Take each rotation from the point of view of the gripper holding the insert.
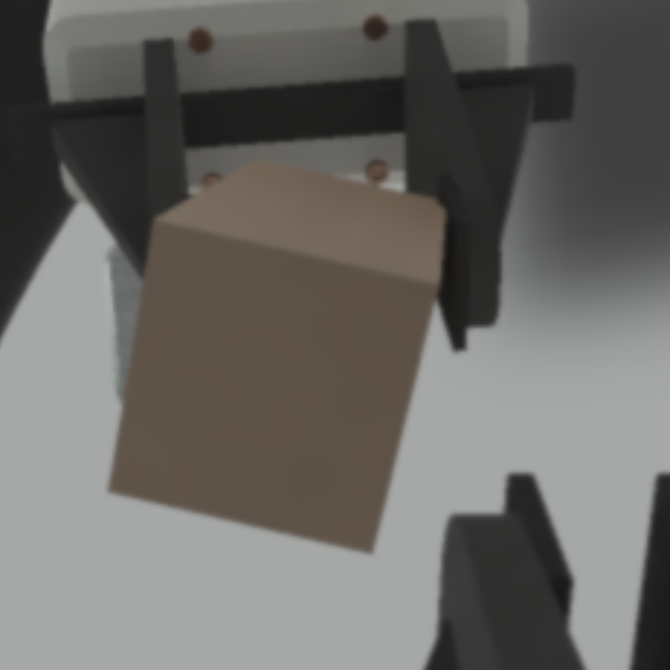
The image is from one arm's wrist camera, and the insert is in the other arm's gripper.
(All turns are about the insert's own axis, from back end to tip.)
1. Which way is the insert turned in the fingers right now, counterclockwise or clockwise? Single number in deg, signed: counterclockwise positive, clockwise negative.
15.9
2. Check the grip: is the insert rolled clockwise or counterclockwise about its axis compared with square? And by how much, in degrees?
counterclockwise, 15.9°
